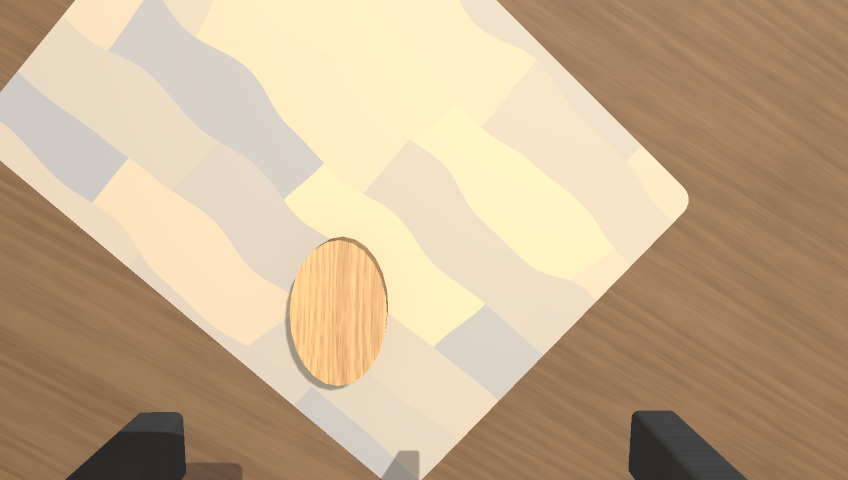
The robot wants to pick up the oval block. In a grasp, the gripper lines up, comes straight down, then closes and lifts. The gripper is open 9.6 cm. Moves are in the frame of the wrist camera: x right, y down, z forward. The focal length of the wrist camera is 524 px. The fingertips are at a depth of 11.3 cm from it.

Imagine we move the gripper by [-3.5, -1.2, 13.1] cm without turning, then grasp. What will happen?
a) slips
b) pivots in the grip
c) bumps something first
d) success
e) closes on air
d

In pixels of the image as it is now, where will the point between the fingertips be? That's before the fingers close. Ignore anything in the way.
[341, 308]

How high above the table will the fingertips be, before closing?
0.6 cm
